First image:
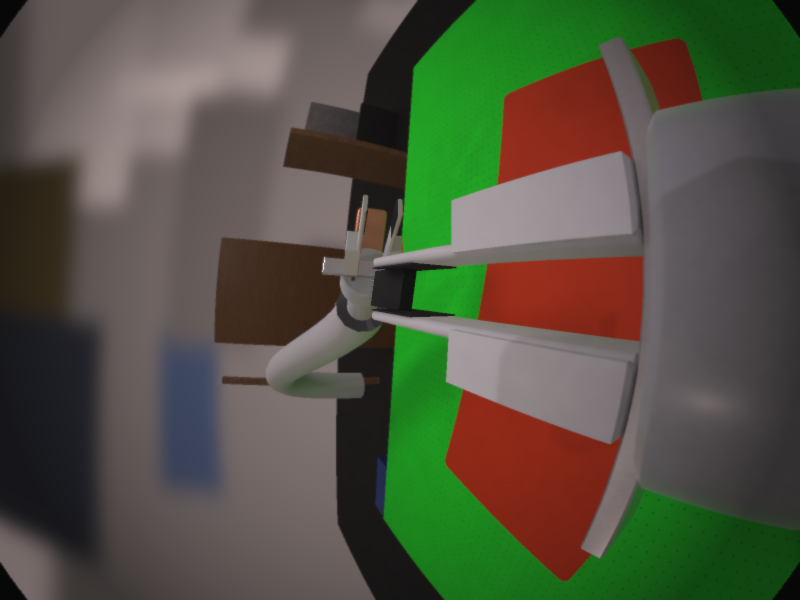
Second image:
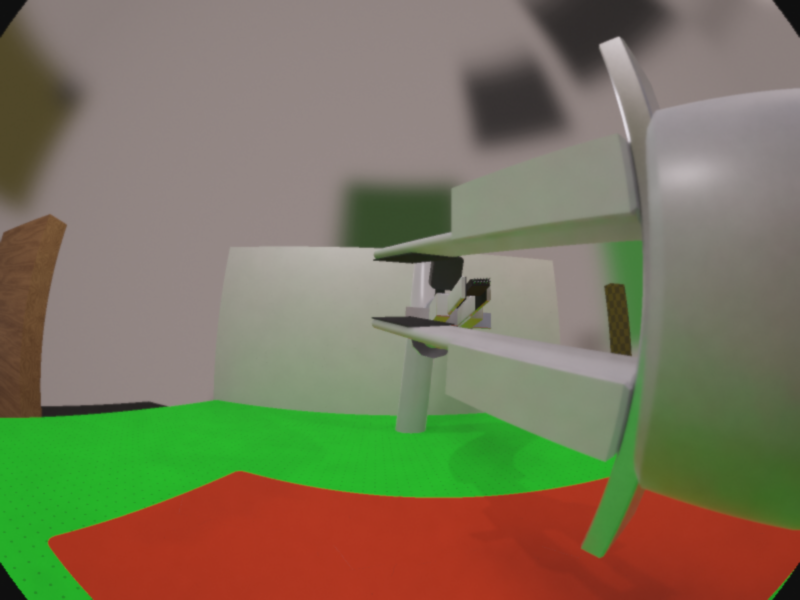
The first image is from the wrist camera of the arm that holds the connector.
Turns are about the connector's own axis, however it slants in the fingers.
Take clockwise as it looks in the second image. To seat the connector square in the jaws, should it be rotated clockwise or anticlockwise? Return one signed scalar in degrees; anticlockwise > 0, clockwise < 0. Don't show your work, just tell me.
-6.8
